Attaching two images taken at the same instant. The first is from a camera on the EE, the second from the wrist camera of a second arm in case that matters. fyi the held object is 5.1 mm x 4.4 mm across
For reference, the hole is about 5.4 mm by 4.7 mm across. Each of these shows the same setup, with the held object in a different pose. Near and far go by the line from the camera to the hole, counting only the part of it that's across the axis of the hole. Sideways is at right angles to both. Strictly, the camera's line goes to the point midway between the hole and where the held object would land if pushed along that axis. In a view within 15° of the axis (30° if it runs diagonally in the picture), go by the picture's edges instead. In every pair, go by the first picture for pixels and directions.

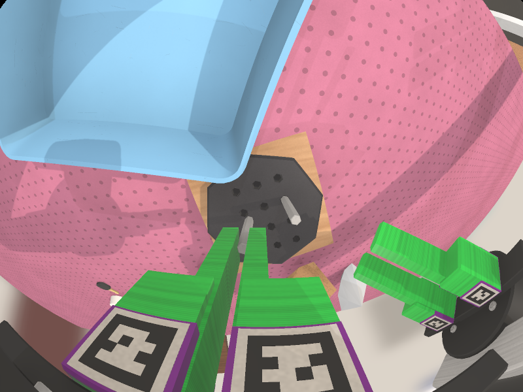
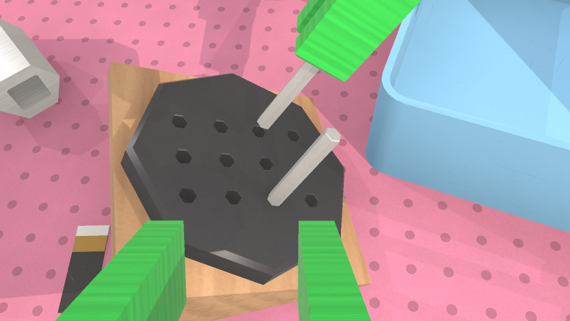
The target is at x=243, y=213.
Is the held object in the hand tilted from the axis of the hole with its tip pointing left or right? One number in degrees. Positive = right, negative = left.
+2.6
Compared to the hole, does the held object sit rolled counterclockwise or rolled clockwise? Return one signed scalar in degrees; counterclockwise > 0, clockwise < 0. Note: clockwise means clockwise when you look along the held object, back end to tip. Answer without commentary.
-4.3
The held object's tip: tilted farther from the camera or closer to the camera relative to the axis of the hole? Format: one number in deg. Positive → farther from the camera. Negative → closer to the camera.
+4.5

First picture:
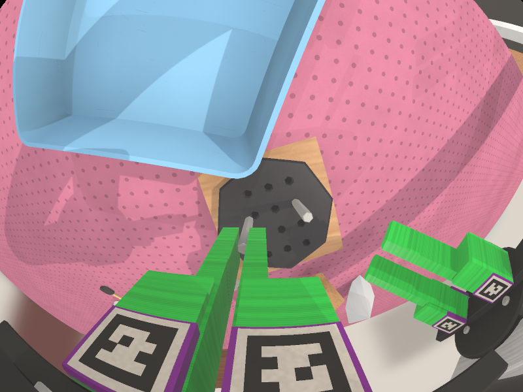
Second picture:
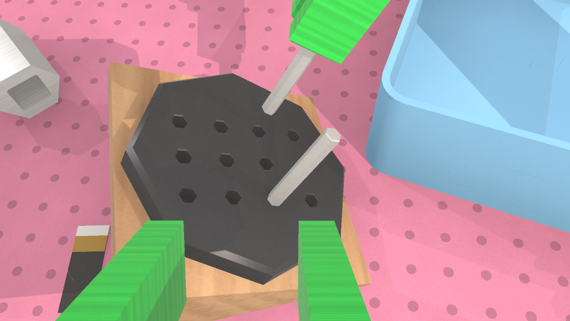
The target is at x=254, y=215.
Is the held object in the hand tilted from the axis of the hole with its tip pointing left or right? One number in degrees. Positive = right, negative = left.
0.0
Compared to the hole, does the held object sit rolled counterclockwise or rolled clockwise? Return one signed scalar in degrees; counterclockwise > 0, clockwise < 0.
-17.9
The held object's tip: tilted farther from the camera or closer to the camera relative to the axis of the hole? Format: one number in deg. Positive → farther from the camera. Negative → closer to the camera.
0.0

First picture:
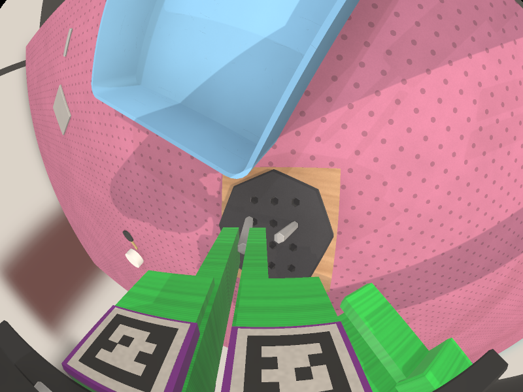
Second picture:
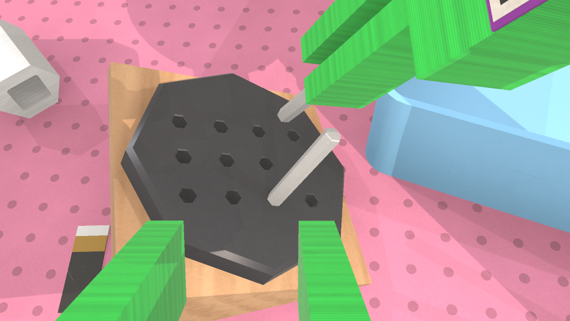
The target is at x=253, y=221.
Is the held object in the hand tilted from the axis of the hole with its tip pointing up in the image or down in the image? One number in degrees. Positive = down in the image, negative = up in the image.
-14.3
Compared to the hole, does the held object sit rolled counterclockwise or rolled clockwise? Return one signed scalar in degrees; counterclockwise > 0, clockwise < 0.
+0.5
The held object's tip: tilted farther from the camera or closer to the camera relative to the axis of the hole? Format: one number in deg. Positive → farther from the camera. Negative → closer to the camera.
+16.3

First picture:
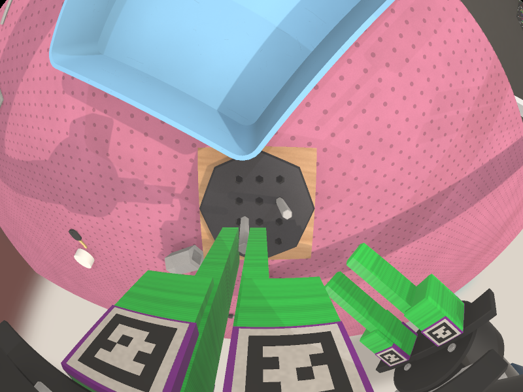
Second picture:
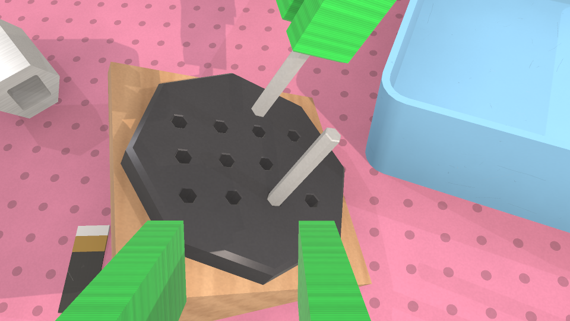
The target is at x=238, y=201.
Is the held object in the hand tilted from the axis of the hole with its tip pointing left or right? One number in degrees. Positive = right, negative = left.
-3.2
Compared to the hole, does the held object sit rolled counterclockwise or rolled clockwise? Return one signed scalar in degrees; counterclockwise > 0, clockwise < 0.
-5.0
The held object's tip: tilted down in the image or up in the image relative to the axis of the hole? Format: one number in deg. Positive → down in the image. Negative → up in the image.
0.0
